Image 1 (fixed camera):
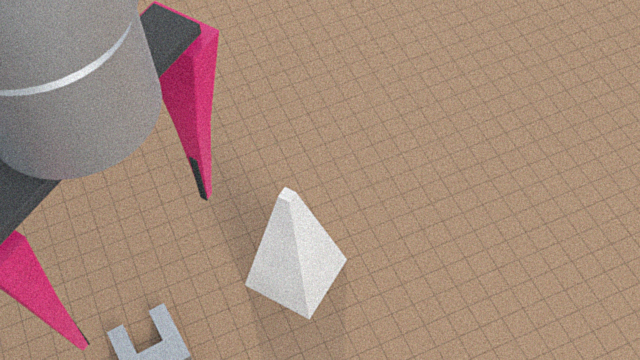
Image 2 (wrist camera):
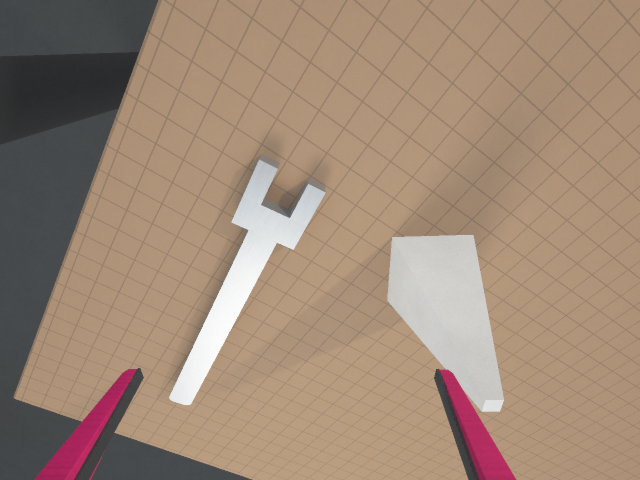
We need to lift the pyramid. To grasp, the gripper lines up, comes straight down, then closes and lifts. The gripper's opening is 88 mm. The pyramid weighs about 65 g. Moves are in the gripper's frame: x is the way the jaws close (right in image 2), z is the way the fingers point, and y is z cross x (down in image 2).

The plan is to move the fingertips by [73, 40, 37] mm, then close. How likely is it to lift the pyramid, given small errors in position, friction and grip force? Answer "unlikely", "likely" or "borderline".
borderline

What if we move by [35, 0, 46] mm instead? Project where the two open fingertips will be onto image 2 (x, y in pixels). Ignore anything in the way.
[276, 281] and [487, 282]

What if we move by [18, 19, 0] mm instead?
[210, 412] and [478, 413]

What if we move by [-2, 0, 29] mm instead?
[172, 307] and [406, 308]

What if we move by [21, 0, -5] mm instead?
[205, 388] and [512, 389]

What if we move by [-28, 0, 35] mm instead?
[112, 298] and [338, 298]

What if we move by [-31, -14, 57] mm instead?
[122, 239] and [329, 239]

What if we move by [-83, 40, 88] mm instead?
[85, 293] and [236, 293]

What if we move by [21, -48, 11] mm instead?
[195, 213] and [532, 213]
